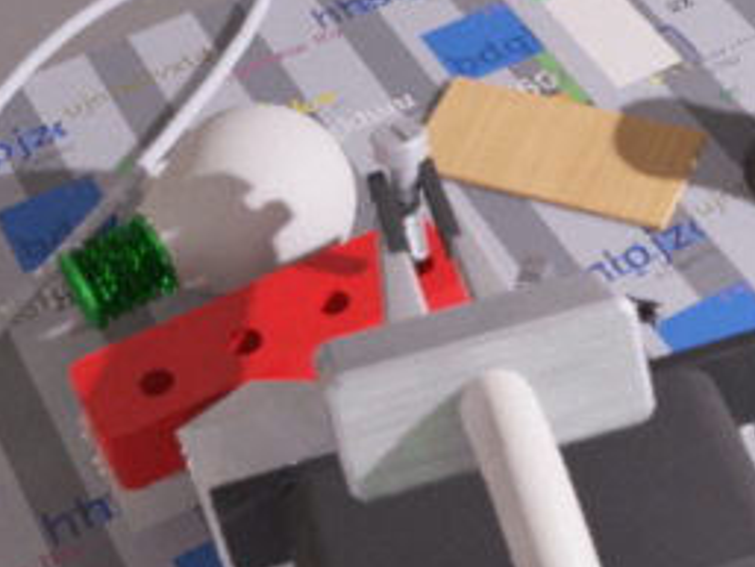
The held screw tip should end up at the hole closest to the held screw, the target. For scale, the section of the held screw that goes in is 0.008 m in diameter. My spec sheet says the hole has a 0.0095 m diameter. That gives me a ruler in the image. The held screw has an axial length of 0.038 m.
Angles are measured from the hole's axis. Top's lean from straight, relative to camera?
14° away from the camera.
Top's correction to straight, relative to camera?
14° toward the camera.
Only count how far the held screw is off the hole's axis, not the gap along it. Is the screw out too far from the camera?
No
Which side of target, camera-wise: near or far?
Near.
